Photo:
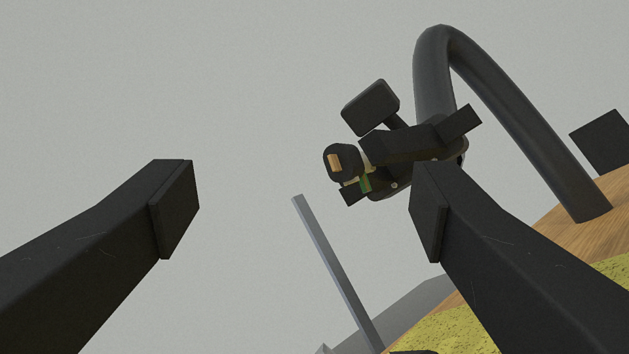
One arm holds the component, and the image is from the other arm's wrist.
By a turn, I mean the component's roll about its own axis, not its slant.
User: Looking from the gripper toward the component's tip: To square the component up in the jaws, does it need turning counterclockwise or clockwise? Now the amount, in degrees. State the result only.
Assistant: 11° clockwise
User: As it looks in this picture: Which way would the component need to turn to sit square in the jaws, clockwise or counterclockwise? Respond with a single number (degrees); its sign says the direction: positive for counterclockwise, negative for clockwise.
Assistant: +11
